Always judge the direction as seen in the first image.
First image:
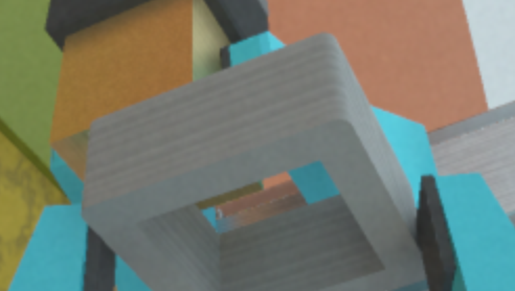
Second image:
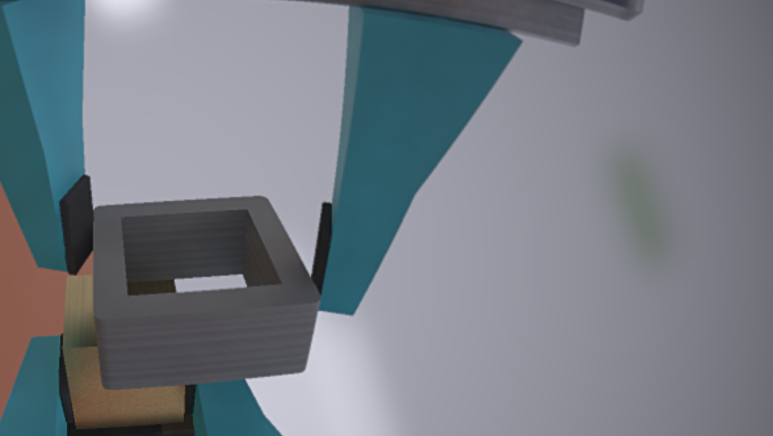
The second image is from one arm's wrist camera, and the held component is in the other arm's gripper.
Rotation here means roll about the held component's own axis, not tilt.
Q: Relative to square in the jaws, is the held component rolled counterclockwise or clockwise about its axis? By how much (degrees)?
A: Counterclockwise, 21°
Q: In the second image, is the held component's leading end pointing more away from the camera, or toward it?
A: Away
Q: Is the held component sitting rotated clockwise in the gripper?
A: No
